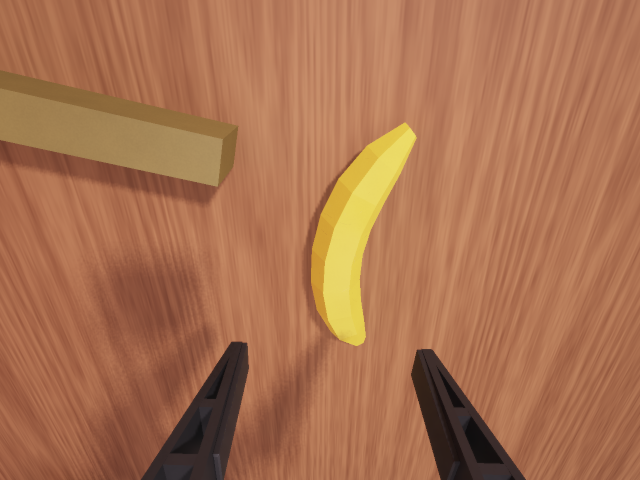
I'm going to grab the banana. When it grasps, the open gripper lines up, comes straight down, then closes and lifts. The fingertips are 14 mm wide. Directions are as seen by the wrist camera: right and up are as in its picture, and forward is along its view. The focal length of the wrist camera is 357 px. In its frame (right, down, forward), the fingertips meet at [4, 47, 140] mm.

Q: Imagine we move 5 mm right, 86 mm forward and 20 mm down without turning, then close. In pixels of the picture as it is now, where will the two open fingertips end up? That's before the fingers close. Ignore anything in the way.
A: [283, 343] and [386, 347]

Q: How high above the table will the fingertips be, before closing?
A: 11 mm

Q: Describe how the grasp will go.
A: It slips out of the fingers as they lift.

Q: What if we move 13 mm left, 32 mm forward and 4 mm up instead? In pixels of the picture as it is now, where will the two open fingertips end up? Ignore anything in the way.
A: [235, 324] and [369, 330]

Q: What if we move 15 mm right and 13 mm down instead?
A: [287, 389] and [452, 394]

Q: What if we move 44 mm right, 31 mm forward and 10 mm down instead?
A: [352, 356] and [486, 361]

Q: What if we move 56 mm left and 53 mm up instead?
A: [105, 219] and [271, 227]

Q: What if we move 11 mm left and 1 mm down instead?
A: [219, 358] and [384, 365]

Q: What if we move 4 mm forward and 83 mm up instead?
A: [250, 145] and [410, 153]

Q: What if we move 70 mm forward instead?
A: [272, 317] and [382, 321]
